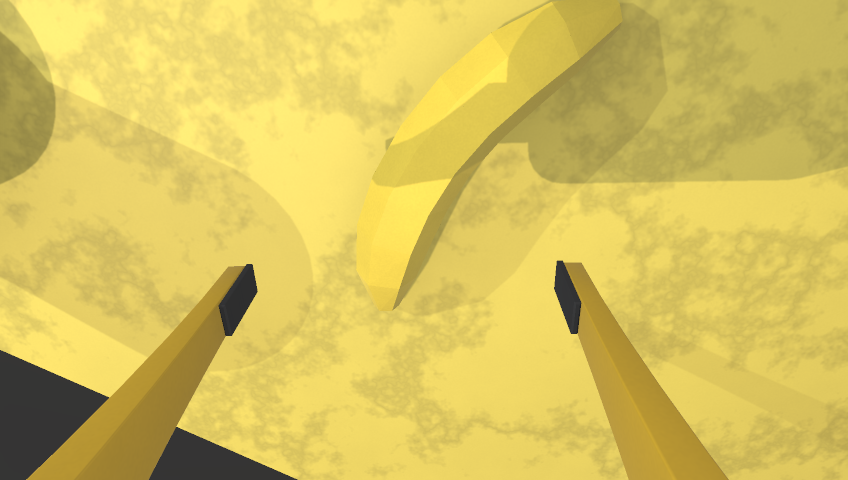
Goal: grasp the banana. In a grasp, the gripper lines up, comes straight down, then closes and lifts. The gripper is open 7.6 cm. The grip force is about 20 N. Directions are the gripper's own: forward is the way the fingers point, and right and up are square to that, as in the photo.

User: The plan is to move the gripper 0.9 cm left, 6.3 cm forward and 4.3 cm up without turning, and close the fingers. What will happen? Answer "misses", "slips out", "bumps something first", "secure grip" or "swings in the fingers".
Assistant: bumps something first
